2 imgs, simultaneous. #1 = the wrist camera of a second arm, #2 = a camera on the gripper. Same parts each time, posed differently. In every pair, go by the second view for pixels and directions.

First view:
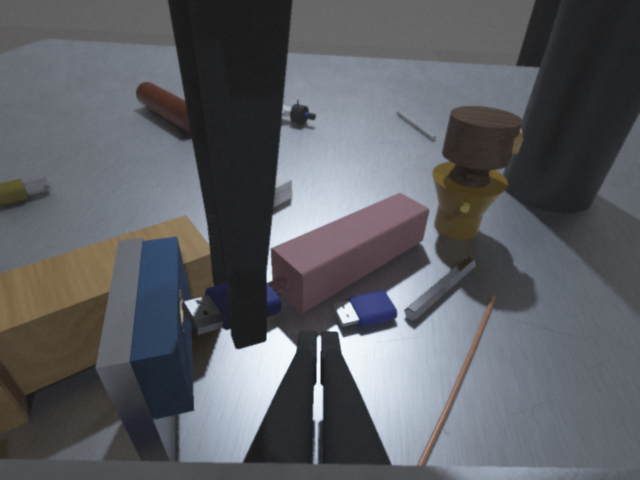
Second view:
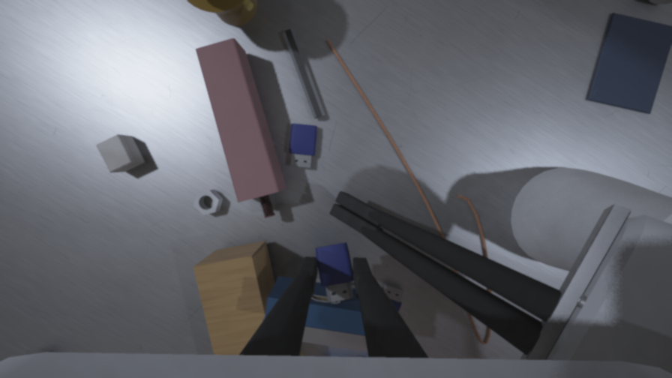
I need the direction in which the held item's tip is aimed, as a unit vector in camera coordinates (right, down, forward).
[0.18, 0.98, -0.11]
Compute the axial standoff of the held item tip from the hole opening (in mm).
3 mm

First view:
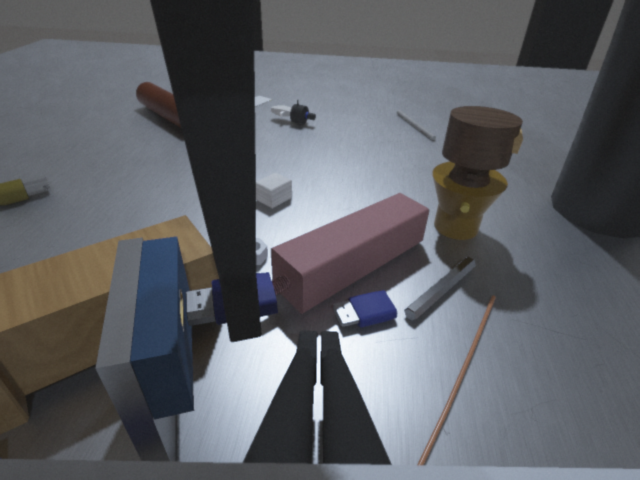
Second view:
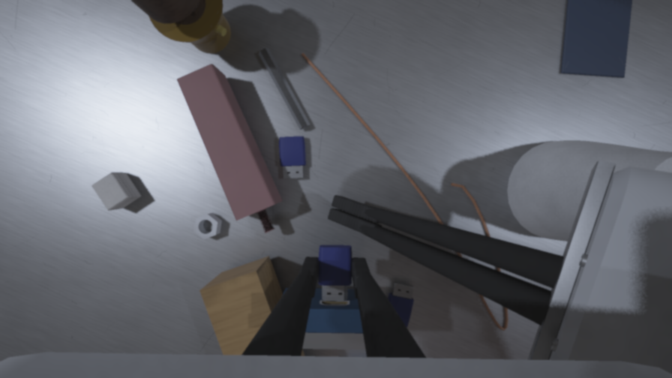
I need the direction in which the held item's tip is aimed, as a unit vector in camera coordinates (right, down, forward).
[-0.02, 1.00, 0.04]
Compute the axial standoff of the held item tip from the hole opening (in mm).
2 mm

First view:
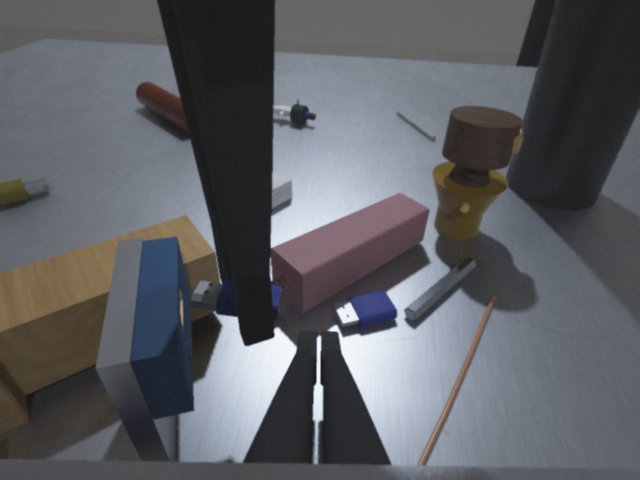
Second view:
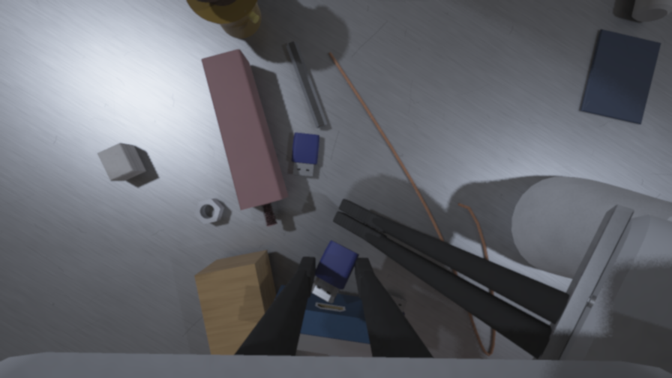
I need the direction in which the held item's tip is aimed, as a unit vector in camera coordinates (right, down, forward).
[-0.44, 0.89, -0.10]
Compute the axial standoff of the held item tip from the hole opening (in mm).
5 mm

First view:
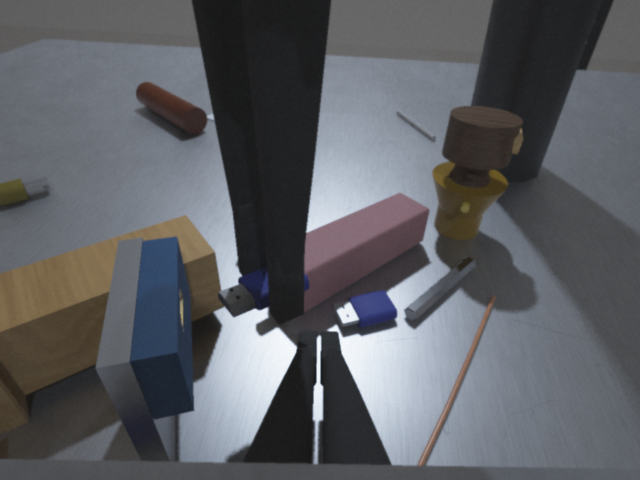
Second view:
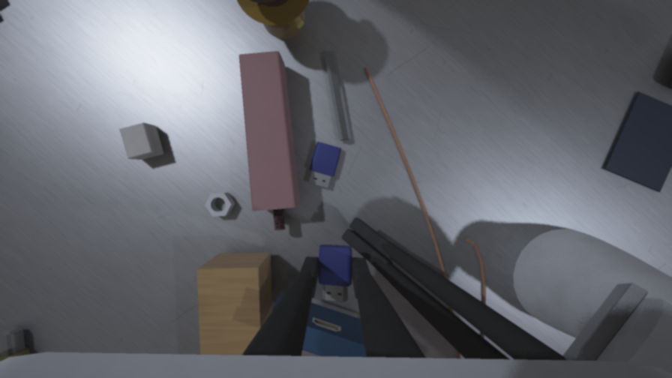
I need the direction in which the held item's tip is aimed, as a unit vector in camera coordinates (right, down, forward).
[-0.02, 1.00, 0.04]
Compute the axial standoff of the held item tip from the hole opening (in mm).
14 mm
